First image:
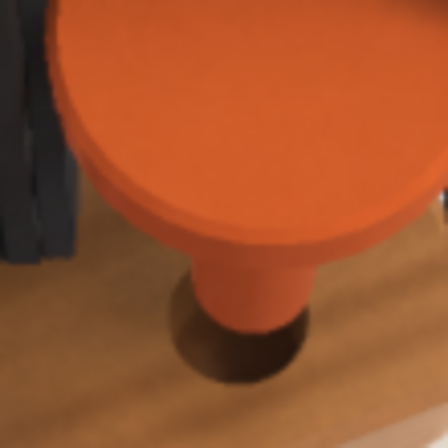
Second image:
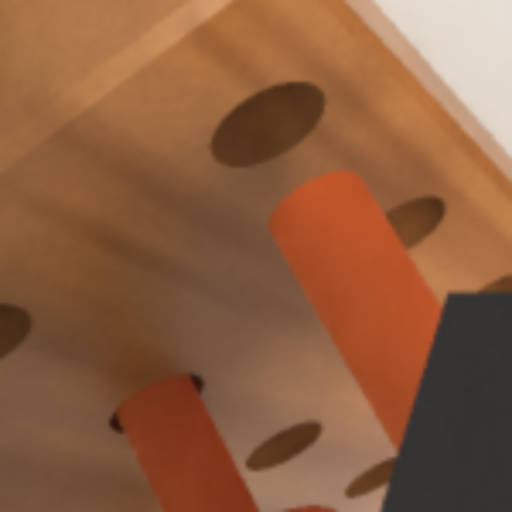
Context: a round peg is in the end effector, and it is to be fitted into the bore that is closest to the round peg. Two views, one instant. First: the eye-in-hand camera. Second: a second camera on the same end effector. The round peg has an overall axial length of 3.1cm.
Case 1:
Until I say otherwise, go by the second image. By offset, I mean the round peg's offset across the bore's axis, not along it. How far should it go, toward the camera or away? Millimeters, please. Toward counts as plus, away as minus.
-0.7 mm
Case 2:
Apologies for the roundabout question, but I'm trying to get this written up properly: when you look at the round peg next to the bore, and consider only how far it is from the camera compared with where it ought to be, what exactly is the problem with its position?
It's too close to the camera
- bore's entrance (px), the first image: (238, 317)
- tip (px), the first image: (252, 274)
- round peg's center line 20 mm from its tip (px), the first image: (263, 136)
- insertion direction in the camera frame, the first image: [0.00, 0.24, 0.97]
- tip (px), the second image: (316, 205)
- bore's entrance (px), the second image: (268, 125)
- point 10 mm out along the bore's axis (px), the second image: (335, 236)
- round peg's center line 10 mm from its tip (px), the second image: (387, 324)
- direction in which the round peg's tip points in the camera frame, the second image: [-0.50, -0.77, 0.40]
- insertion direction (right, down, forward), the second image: [-0.50, -0.77, 0.40]
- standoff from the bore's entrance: 7.7 mm
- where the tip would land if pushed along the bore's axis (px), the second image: (265, 121)
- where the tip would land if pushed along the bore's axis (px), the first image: (249, 314)
